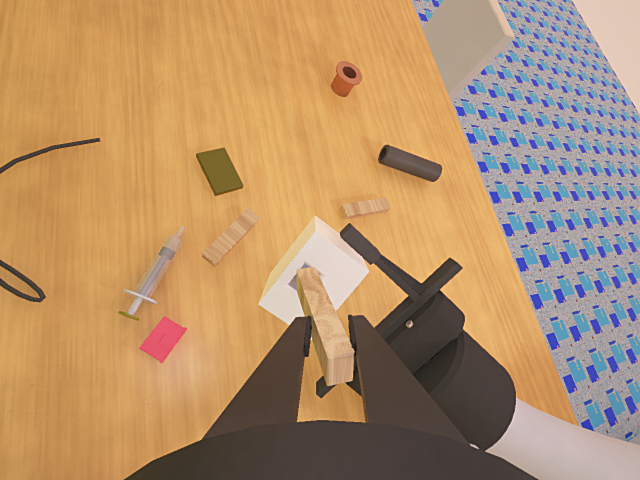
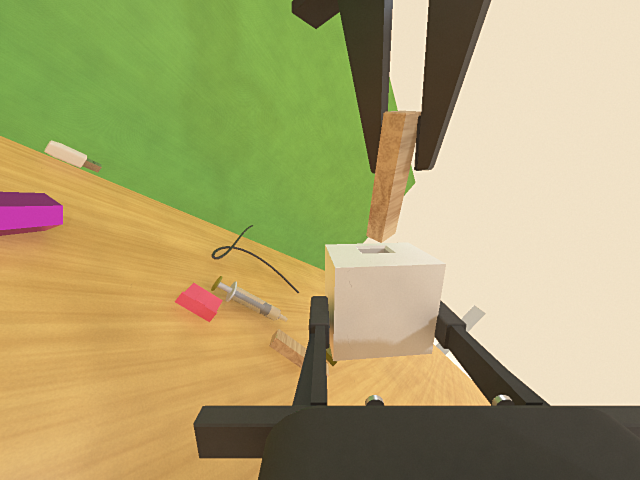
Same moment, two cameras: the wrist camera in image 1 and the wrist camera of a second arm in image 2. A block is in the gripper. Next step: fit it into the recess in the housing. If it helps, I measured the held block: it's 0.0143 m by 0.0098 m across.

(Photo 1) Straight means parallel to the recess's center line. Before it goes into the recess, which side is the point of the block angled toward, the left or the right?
It's angled toward the left.
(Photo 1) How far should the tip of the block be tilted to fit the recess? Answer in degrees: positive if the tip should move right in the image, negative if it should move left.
+14°
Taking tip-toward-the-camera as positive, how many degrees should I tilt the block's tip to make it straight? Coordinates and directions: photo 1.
-11 degrees
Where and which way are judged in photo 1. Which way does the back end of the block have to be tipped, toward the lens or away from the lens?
Toward the lens
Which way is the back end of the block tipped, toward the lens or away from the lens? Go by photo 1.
Away from the lens
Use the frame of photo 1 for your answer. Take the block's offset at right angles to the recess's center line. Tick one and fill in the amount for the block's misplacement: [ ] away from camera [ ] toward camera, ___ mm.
Toward camera, 4 mm
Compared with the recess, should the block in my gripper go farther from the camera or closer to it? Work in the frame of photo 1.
It should go farther from the camera.
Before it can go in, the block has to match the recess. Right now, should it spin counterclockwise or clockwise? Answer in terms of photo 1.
clockwise
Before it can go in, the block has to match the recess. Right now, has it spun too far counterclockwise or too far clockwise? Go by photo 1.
counterclockwise
